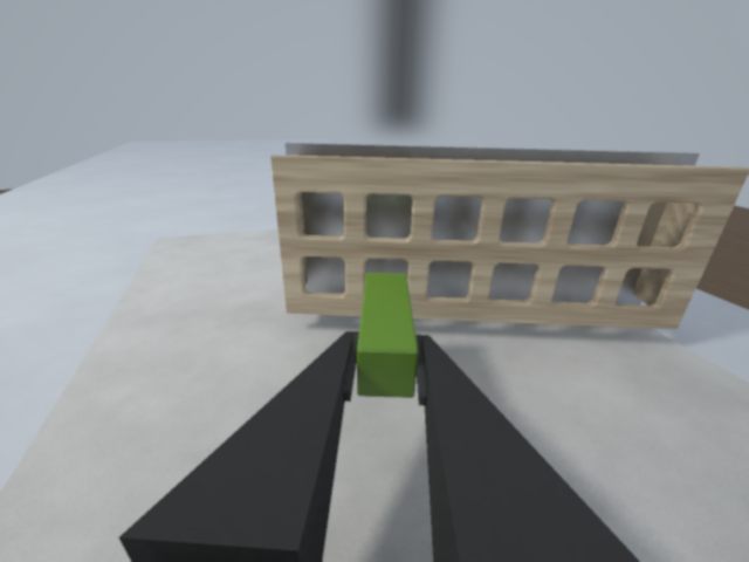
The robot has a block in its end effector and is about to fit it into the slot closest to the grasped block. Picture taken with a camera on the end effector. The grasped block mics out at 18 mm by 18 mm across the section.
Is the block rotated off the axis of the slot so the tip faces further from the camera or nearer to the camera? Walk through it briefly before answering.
Tip at x=385, y=290
50 mm back along its center line: x=386, y=357
If it were straight, that would be at x=382, y=361
The difference has a component of 4.6 px nearer to the camera
At about 2.48 px/mm, that's 4.6 / 2.48 = 1.9 mm
Its back end leans asin(1.9 / 50) = 2° that way, so its tip points further from the camera
Answer: further
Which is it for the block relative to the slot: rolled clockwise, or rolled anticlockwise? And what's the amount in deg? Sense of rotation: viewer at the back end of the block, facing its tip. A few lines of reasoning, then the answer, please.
Across its tip, its midline runs from x=367, y=290 to x=404, y=291
Matched to the slot, that would run from x=367, y=290 to x=404, y=291
So it's rolled about 0°
Answer: 0°
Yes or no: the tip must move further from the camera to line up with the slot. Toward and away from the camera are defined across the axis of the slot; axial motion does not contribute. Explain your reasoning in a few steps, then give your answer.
Tip at x=385, y=290, slot at x=386, y=279
Gap along the axis ≈ 24.3 mm
Pushed straight in, it lands at x=386, y=268
Its miss has a component of 11.0 px nearer to the camera
Scale that way ≈ 1.77 px/mm
Offset = 11.0 / 1.77 = 6.2 mm
Answer: yes
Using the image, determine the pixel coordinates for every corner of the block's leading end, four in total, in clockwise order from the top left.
x=367, y=273, x=405, y=274, x=403, y=307, x=367, y=306
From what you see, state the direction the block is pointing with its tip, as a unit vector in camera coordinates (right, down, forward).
[0.02, -0.41, 0.91]
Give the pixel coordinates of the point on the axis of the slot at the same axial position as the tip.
x=385, y=302
